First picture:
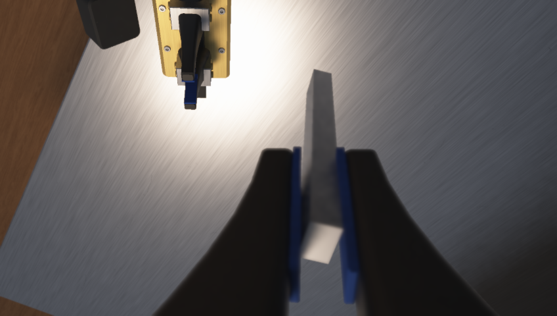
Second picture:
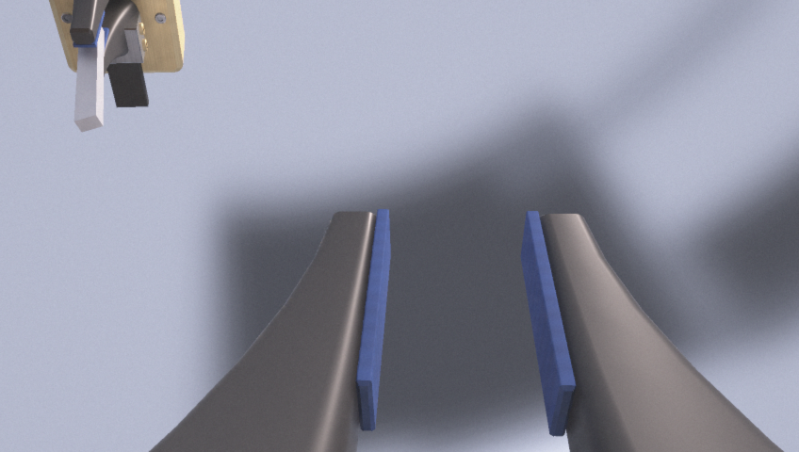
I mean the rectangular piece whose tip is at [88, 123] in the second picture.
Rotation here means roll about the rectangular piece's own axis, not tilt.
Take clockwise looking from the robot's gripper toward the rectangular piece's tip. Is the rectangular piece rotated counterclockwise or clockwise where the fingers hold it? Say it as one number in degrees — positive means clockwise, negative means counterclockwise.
14.3
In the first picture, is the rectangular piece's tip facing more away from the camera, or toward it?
away
